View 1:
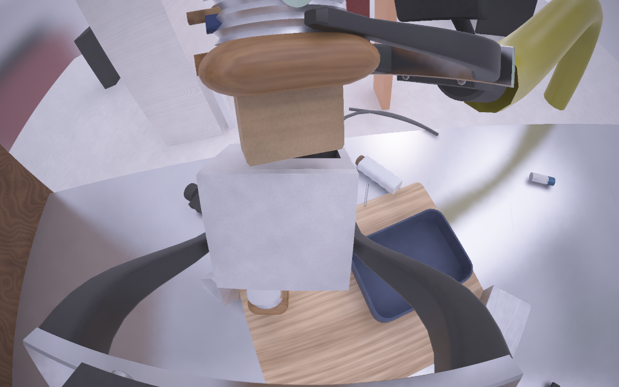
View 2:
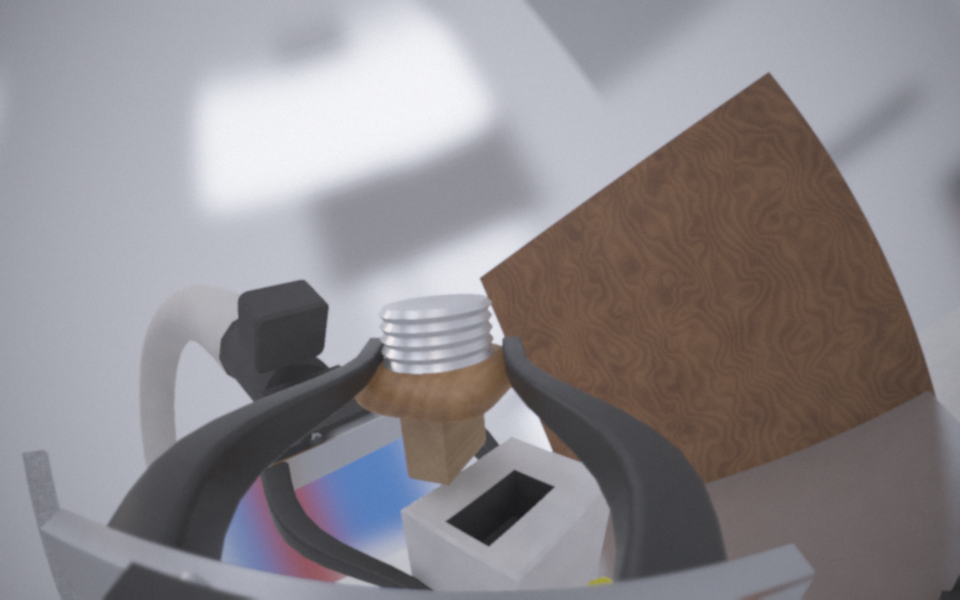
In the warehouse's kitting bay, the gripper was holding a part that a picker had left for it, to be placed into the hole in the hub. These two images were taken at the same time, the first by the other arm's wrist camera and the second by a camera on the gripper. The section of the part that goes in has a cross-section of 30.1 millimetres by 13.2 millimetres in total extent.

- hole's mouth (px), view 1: [297, 153]
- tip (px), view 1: [291, 150]
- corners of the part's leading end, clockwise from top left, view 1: [244, 152], [326, 137], [341, 149], [250, 166]
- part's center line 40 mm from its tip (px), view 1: [280, 20]
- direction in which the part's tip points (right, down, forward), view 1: [0.06, 0.87, 0.50]
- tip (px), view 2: [450, 460]
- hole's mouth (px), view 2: [503, 504]
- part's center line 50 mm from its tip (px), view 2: [435, 303]
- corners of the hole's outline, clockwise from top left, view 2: [444, 521], [514, 469], [555, 486], [488, 547]
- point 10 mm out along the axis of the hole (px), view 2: [503, 478]
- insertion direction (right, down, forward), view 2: [0.02, 0.97, 0.26]
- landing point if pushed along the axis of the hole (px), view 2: [451, 475]
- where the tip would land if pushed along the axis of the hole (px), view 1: [292, 169]

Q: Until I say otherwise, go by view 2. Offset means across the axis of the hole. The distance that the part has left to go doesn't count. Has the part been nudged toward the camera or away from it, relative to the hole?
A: Away from it

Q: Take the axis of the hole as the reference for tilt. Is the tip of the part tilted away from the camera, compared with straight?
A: No

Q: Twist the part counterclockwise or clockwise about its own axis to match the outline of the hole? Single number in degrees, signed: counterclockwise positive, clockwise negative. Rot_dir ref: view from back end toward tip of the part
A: -19

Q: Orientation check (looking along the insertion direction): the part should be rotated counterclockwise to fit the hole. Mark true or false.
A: False

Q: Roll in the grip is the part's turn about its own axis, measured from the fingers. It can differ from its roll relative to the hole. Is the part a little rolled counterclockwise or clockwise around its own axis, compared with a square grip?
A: clockwise

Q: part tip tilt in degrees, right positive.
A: 3

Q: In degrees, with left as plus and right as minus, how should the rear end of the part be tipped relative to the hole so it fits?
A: -3°

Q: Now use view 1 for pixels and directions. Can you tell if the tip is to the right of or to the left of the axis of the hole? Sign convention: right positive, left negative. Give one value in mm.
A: -1.8

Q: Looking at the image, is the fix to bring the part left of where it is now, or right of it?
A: The fix is to bring it right.
